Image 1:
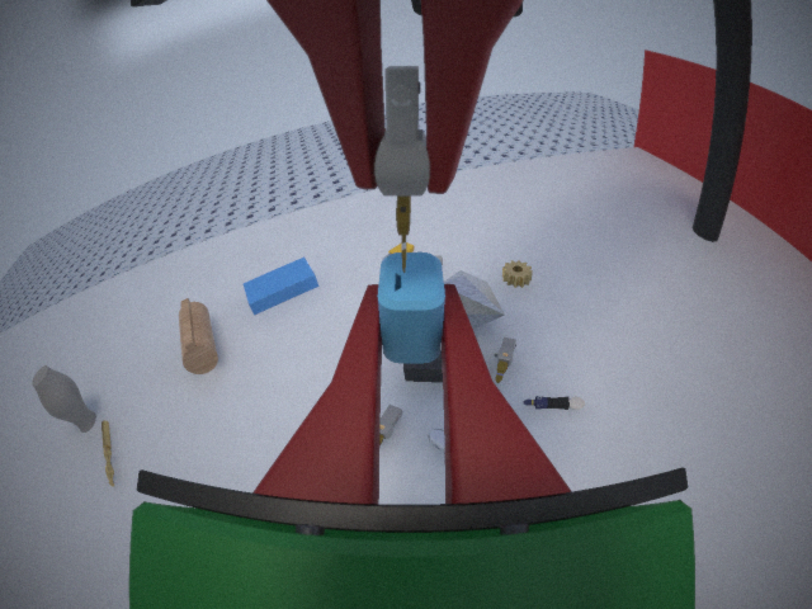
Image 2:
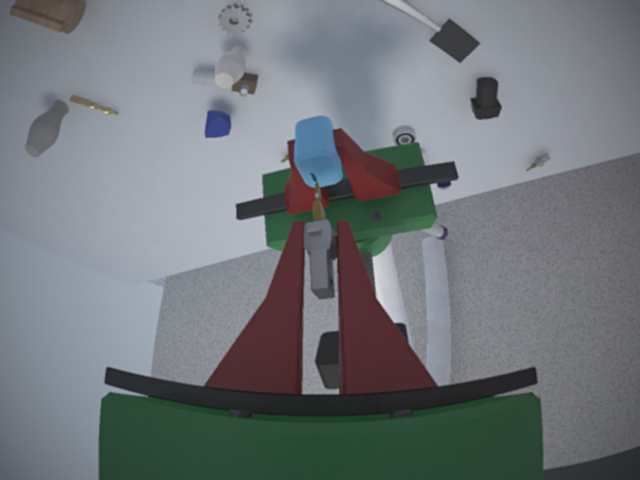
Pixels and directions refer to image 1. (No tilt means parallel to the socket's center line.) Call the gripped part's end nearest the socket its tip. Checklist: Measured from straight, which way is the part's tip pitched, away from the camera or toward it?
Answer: The tip is pitched 3° toward the camera.
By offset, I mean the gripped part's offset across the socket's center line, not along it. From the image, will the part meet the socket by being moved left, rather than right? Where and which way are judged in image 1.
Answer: Yes
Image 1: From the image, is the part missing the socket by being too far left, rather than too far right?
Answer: No
